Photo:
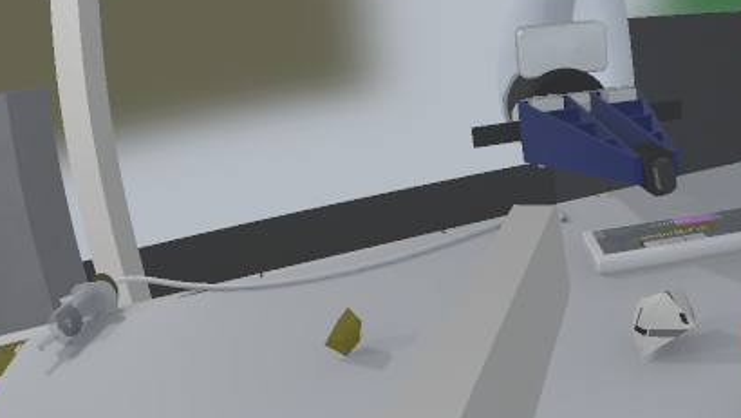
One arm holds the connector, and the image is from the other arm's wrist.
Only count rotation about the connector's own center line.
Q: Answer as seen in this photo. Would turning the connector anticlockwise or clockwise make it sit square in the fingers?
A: clockwise
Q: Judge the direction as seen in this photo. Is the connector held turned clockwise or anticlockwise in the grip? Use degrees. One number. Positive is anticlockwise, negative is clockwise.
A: 7
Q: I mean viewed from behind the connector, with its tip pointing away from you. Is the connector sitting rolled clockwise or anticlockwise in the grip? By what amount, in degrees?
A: 7° clockwise
